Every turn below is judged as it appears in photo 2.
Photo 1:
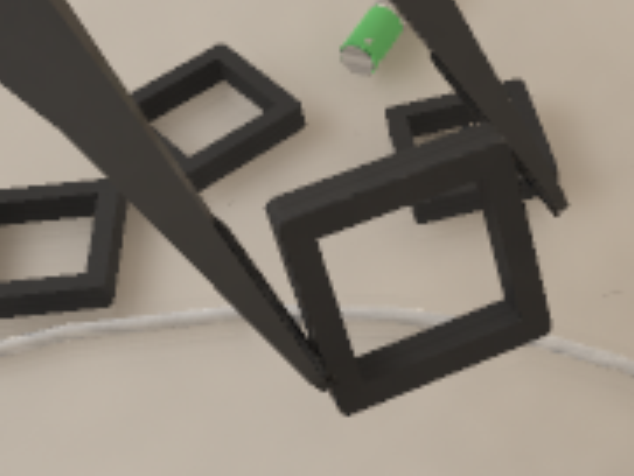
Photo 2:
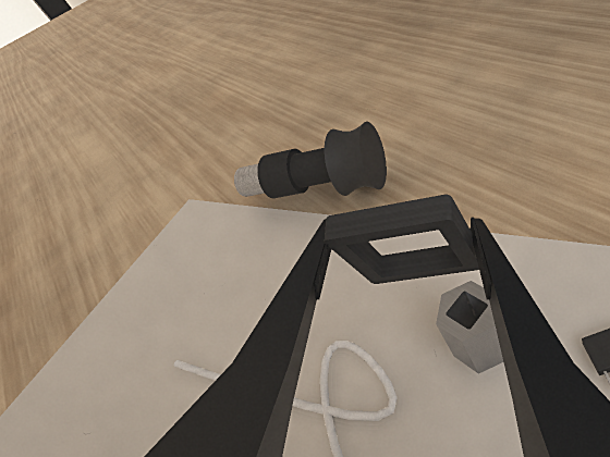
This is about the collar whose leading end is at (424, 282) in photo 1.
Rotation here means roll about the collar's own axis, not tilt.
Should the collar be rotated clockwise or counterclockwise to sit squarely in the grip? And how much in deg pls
Clockwise, 20°
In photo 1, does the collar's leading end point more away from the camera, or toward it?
Toward
